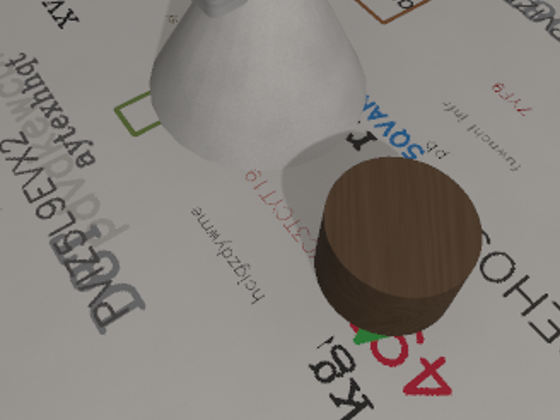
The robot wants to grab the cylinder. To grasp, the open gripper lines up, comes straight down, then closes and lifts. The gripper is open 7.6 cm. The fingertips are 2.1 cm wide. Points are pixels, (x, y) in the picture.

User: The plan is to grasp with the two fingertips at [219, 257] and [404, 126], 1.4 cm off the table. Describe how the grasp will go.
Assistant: A finger catches its edge, and pushes it aside.
